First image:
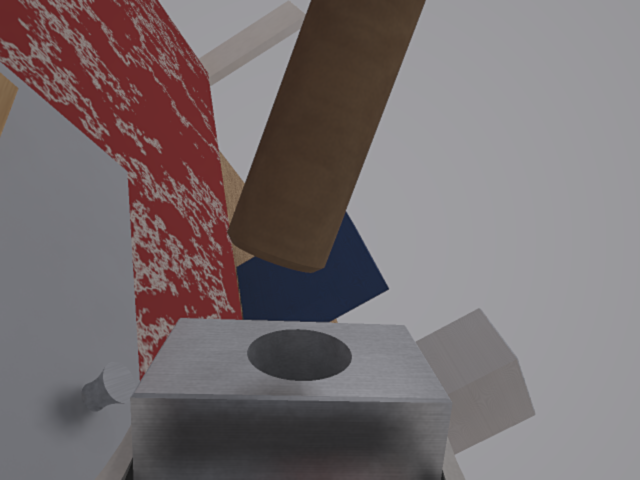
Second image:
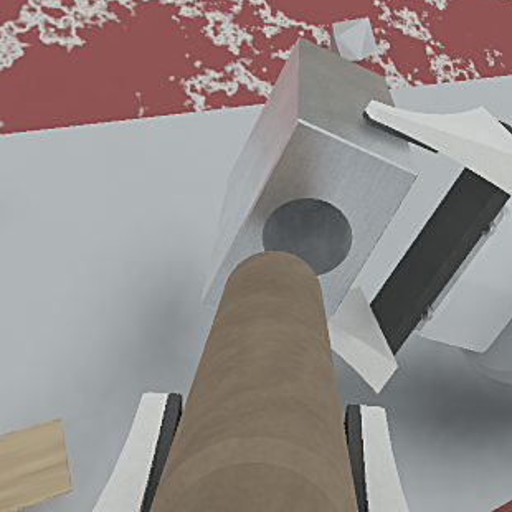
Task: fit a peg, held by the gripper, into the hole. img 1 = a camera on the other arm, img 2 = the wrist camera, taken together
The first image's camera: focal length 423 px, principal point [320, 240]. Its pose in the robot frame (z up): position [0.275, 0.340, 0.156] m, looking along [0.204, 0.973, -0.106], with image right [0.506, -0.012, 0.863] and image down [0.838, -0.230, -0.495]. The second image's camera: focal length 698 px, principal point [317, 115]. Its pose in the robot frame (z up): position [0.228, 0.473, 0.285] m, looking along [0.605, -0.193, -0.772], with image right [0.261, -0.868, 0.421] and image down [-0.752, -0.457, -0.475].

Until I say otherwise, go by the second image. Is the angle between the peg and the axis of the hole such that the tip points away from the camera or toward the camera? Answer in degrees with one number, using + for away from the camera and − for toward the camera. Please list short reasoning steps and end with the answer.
If it were straight, the peg would be seen about 36° from end-on
It's seen about 16° from end-on
Its tail end leans 36 - 16 = 20° toward the camera, so its tip points away from the camera
Final answer: 20
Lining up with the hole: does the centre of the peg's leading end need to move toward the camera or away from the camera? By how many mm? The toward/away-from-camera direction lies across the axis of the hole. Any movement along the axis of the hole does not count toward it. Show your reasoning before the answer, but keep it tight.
The second image: tip at [273, 297], hole at [307, 238]
The first image: tip at [273, 256], hole at [299, 352]
Let g be the gap along the axis, d the offset away from the second image's camera, and s the offset to the right in the second image
s ≈ -8.0 mm
In the second image it looks 13.5 mm out along the axis: 0.51 g + 0.86 d + 0.04 s = 13.5
In the first image it looks 20.4 mm out along the axis: 0.88 g - 0.22 d - 0.42 s = 20.4
Solving: g = 20.4 mm, d = 4.0 mm
Final answer: toward, 4.0 mm
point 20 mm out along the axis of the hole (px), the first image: [304, 266]
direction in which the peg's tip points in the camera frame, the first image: [-0.35, 0.93, 0.07]
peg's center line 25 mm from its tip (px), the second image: [270, 335]
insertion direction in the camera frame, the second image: [-0.02, -0.36, 0.93]
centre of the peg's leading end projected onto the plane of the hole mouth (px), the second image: [276, 250]
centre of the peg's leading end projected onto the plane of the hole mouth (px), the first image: [270, 339]
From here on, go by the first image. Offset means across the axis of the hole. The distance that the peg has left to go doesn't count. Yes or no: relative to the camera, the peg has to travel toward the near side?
Yes
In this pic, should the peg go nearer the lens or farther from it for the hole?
Nearer
